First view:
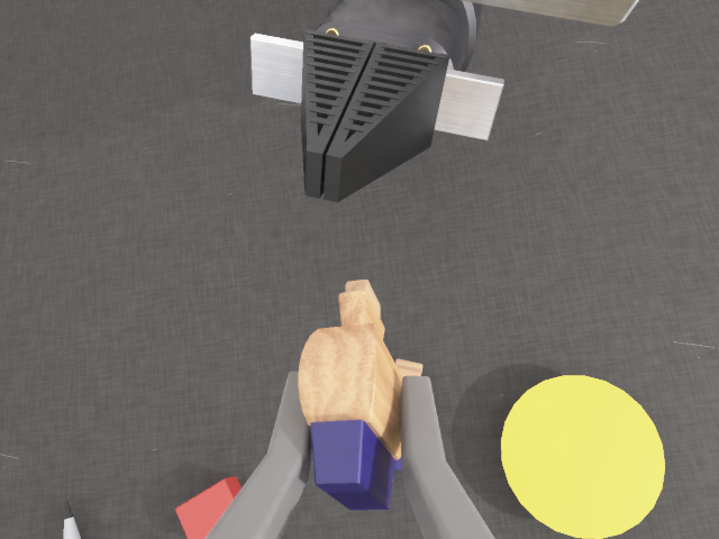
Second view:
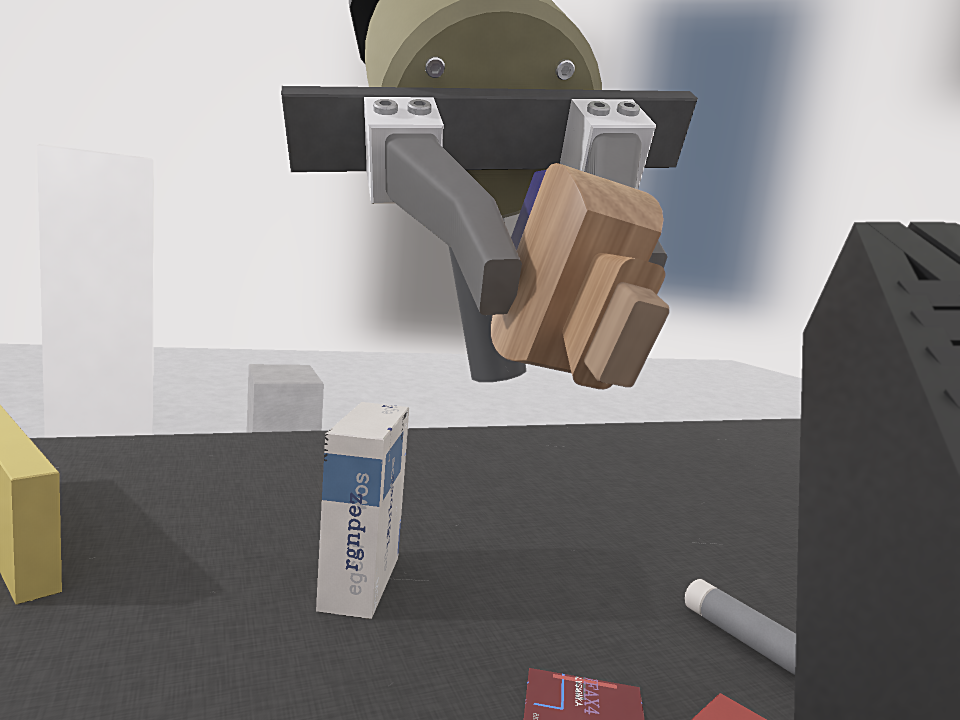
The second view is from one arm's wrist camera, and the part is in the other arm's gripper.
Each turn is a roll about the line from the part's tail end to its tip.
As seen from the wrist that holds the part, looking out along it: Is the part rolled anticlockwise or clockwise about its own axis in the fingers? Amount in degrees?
17 degrees anticlockwise
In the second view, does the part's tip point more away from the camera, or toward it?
toward
